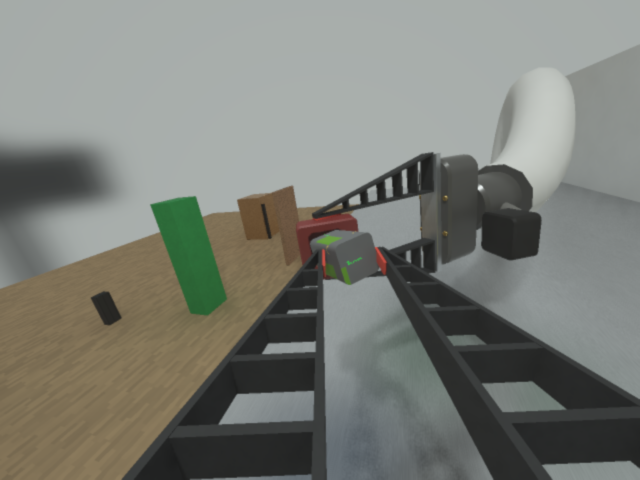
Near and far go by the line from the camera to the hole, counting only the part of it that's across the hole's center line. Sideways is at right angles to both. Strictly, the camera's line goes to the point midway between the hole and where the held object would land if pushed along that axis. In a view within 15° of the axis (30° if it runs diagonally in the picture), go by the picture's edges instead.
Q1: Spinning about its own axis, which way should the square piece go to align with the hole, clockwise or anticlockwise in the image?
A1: It should go clockwise.
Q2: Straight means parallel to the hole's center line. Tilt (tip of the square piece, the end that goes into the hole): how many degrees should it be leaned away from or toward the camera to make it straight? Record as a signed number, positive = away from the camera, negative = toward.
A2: -2°
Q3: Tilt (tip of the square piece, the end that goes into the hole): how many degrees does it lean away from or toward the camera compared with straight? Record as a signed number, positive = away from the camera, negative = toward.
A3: 2°
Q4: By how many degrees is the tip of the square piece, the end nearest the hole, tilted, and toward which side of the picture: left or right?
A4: 20° to the left
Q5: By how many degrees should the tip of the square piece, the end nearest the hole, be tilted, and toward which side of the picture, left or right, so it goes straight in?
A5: 20° to the right
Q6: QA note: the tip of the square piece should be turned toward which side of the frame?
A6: Right
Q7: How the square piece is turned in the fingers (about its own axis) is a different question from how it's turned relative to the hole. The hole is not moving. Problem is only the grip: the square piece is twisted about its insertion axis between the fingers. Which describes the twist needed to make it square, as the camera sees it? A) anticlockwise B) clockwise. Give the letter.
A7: B
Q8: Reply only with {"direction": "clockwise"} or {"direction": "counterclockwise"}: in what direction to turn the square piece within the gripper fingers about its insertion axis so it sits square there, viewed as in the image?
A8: {"direction": "clockwise"}
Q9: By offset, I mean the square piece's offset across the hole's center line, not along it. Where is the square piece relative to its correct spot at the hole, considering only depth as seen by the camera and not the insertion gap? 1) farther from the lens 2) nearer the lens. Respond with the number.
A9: 2
